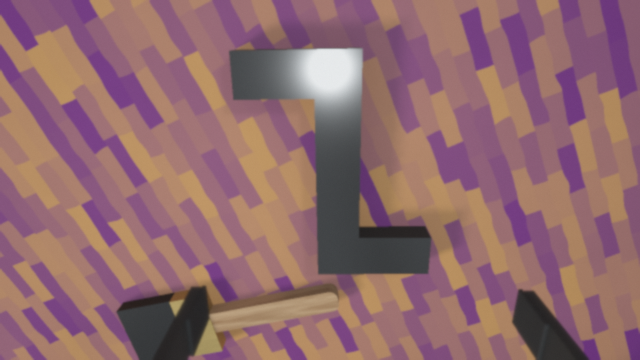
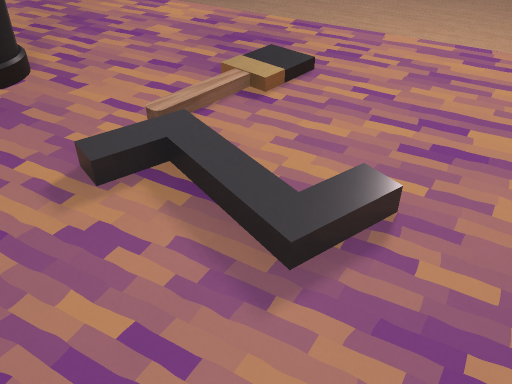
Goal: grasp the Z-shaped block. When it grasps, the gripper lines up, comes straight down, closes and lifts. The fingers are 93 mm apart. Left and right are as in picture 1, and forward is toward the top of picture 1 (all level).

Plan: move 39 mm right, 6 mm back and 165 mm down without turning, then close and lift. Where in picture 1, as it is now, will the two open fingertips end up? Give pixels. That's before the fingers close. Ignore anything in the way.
(331, 161) and (466, 162)

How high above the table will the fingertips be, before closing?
6 mm

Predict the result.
A finger hits the Z-shaped block on the way in.

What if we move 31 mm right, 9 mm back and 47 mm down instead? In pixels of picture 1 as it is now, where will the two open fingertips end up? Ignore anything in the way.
(314, 249) and (537, 251)

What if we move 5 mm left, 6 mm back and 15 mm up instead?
(175, 354) and (516, 359)

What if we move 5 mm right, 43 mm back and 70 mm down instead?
(265, 287) and (450, 289)

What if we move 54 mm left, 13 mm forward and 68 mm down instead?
(128, 182) and (332, 184)

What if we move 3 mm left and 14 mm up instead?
(184, 333) and (527, 337)

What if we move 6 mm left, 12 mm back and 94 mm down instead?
(247, 210) and (421, 212)
